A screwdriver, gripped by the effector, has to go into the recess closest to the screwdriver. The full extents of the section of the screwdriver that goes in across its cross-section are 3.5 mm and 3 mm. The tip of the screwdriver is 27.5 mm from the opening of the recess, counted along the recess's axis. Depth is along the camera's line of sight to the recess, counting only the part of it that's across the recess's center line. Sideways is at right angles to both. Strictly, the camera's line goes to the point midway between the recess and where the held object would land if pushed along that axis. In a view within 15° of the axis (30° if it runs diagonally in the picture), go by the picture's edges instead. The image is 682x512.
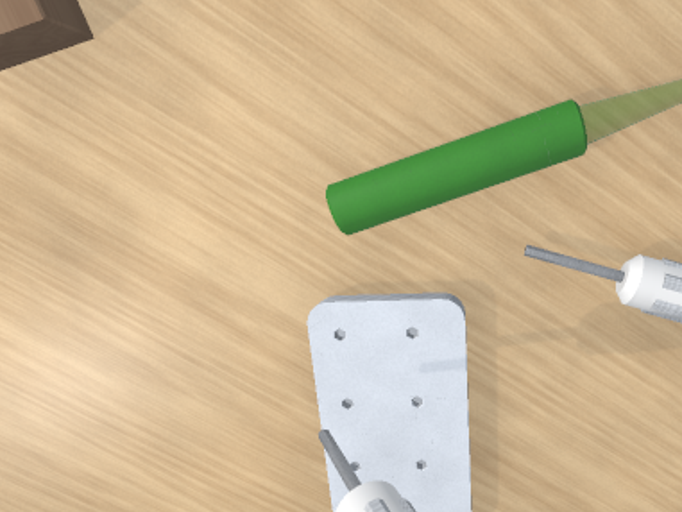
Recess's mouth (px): (347, 404)
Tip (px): (323, 433)
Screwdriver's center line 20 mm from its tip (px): (346, 473)
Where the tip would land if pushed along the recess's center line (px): (344, 397)
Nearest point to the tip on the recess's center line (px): (327, 441)
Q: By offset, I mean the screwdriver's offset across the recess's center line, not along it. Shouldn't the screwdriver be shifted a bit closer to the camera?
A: No
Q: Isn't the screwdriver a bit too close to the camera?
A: Yes
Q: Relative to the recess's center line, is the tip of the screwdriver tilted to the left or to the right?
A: Left
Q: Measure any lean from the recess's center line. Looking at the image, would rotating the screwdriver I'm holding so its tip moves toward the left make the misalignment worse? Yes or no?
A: Yes
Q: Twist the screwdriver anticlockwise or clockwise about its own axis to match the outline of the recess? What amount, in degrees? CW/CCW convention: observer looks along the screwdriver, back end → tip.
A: Can't tell exactly from this view: probably between 28° clockwise and 17° anticlockwise. I'd look again from closer, or from another side.
